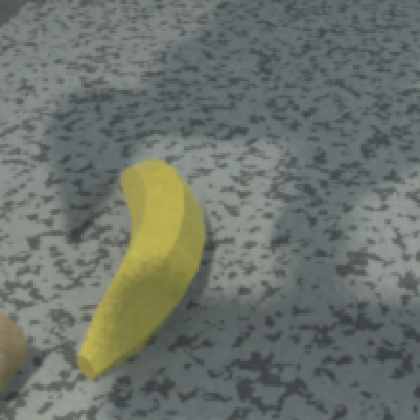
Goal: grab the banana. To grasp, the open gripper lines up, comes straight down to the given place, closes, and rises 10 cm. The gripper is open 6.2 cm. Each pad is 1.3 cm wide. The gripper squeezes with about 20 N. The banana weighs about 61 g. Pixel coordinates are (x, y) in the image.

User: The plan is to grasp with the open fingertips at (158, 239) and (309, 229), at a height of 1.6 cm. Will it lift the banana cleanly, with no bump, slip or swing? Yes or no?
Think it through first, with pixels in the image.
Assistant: Way in: a finger hits the banana at (156, 212).
Answer: No
